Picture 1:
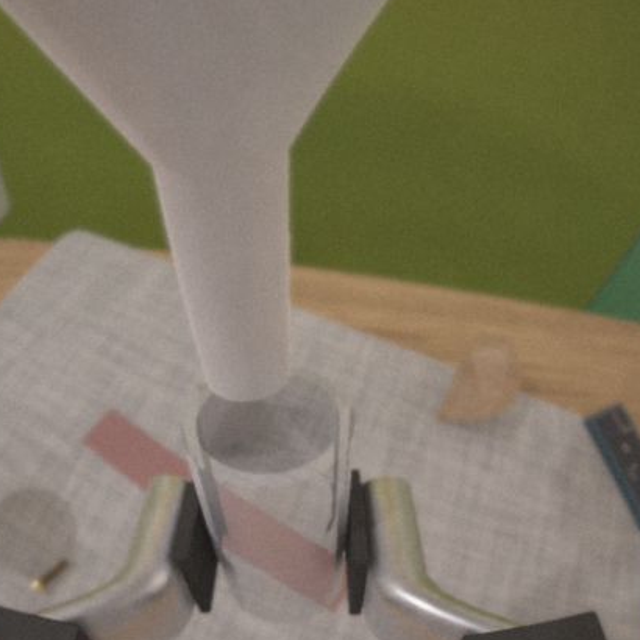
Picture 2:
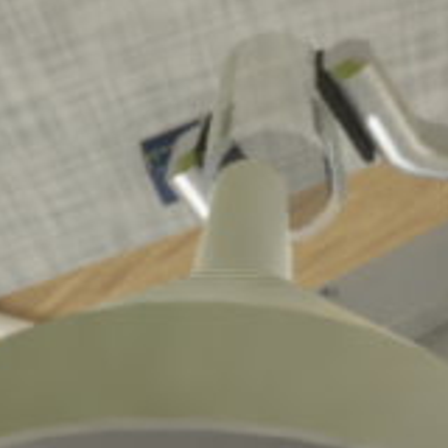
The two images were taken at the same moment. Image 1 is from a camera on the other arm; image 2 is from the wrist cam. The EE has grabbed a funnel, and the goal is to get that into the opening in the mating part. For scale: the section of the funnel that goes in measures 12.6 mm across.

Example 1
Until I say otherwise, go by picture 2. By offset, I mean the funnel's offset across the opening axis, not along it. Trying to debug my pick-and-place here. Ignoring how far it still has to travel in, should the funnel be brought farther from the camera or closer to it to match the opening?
Farther
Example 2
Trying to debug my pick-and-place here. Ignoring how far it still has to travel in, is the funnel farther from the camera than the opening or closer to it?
Closer
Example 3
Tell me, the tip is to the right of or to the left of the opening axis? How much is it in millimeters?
3 mm left
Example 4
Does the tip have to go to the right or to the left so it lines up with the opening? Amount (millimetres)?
3 mm right
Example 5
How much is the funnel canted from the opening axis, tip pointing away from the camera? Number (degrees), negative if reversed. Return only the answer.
-2
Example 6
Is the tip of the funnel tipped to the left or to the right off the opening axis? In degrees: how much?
1° right
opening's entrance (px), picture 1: (267, 418)
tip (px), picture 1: (248, 372)
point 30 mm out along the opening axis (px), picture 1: (250, 157)
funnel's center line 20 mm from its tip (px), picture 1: (226, 209)
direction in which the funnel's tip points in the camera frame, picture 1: [0.02, 0.81, 0.58]
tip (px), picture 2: (249, 191)
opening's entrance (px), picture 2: (274, 183)
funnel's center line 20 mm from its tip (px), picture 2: (242, 278)
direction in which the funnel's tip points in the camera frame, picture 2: [0.01, -0.55, 0.83]
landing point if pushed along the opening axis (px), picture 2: (250, 175)
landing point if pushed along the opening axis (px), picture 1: (251, 401)
